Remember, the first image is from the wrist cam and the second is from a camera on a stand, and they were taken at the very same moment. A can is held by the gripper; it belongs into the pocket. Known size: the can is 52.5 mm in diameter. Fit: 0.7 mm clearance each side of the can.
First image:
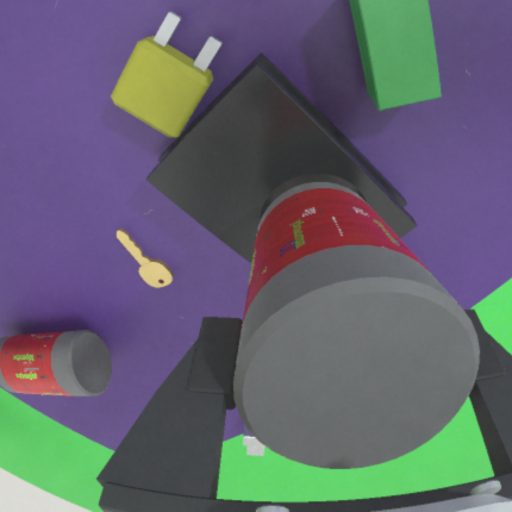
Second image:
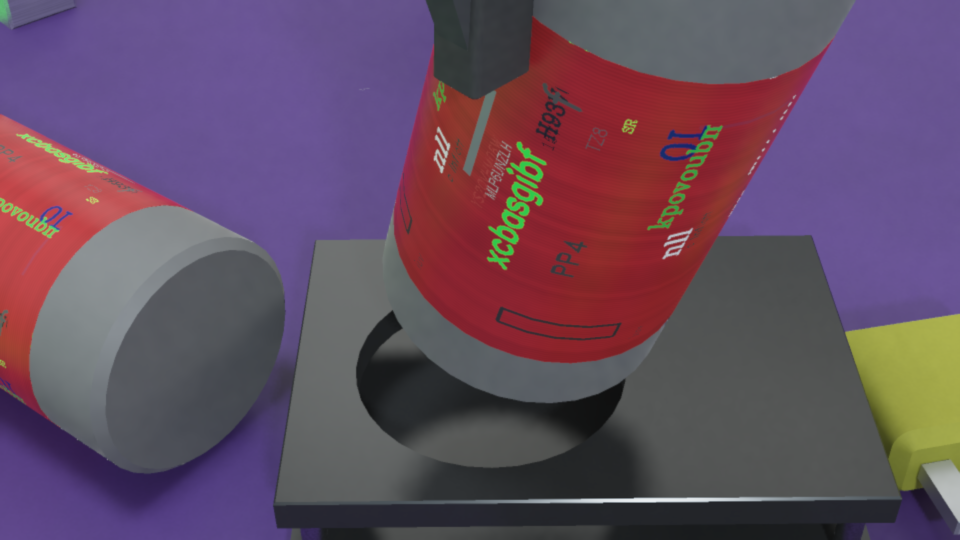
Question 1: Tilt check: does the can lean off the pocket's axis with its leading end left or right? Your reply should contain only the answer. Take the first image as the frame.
left
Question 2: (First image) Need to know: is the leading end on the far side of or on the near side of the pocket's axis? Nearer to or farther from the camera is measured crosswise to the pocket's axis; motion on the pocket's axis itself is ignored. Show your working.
The first image: leading end at (318, 241), pocket at (315, 222)
The second image: leading end at (522, 284), pocket at (490, 366)
Let g be the gap along the axis, d the offset away from the first image's camera, and s the offset to the right in the first image
s ≈ 0.4 mm
In the first image it looks 8.3 mm out along the axis: 0.57 g + 0.82 d = 8.3
In the second image it looks 5.9 mm across the axis (right is positive): -0.8 d - 0.6 s = 5.9
Solving: g = 25.6 mm, d = -7.7 mm
=> near side
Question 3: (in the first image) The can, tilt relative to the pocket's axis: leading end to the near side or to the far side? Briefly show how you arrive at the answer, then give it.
Leading end at (318, 241)
50 mm back along its center line: (333, 292)
If it were straight, that would be at (326, 332)
The difference has a component of 32.5 px to the near side
At about 2.05 px/mm, that's 32.5 / 2.05 = 15.9 mm
Its tail end leans asin(15.9 / 50) = 19° that way, so its leading end points to the far side
=> far side
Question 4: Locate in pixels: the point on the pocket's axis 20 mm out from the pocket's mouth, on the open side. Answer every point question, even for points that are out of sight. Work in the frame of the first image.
(317, 247)
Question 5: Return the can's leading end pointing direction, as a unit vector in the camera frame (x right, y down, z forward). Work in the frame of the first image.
[-0.02, -0.11, 0.99]
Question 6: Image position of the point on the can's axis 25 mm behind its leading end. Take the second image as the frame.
(556, 198)
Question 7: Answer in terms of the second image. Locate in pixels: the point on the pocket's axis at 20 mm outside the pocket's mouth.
(490, 289)
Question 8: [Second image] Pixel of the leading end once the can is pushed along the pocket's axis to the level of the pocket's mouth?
(520, 383)
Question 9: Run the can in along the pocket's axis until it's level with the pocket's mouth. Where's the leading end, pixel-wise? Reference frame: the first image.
(314, 209)
